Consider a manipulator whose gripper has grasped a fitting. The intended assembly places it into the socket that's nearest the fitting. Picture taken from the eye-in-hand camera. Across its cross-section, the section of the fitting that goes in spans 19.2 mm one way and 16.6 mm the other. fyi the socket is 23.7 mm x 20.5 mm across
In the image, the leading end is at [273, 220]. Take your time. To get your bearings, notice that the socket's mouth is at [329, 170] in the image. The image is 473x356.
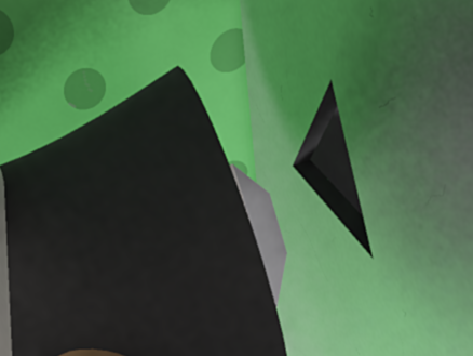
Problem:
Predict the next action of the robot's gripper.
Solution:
Tilt the fitting's back end 5 deg nearer to the camera, pivoting on its leading end. Shift the fitting 3.9 mm toward the top of the picture and 4.3 mm further from the camera. Then slide it straight in.
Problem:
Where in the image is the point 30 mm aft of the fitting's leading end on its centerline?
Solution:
[63, 292]
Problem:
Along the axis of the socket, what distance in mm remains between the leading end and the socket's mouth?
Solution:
10.4 mm
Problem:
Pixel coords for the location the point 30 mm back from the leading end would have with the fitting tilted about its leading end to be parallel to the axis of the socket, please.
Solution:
[61, 293]
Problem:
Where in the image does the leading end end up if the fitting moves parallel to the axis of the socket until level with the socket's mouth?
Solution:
[351, 193]
